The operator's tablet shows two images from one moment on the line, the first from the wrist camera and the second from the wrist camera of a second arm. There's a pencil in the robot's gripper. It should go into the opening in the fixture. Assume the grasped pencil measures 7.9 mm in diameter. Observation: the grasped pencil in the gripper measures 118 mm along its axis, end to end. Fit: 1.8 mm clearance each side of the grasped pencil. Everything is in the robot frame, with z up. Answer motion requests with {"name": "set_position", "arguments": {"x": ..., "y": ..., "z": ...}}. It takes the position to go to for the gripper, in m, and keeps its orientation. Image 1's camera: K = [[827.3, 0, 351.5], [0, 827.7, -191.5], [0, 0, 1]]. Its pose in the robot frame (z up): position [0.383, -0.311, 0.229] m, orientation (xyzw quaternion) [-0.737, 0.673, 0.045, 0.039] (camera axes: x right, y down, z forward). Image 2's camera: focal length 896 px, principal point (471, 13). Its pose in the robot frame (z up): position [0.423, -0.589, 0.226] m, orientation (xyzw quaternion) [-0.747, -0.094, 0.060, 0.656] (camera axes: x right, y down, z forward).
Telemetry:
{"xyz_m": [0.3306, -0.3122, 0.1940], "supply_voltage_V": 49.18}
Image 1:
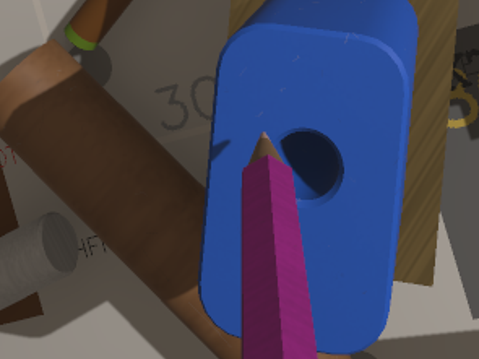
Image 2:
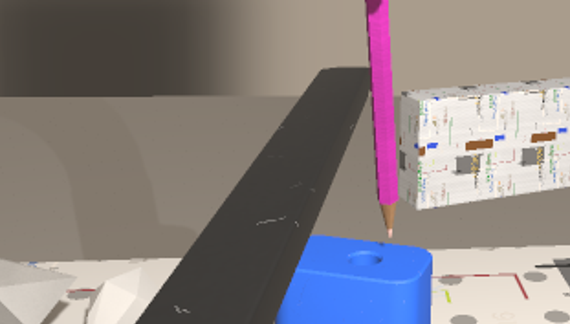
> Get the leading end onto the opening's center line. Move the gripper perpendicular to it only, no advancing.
{"name": "set_position", "arguments": {"x": 0.3232, "y": -0.3183, "z": 0.1940}}
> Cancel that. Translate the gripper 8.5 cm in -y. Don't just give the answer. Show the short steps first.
Now at [0.3306, -0.3122, 0.1940]
Move by [0.0000, -0.0850, 0.0000]
x: 0.3306 + 0.0000 = 0.3306
y: -0.3122 - 0.0850 = -0.3972
z: 0.1940 + 0.0000 = 0.1940
Answer: {"name": "set_position", "arguments": {"x": 0.3306, "y": -0.3972, "z": 0.1940}}
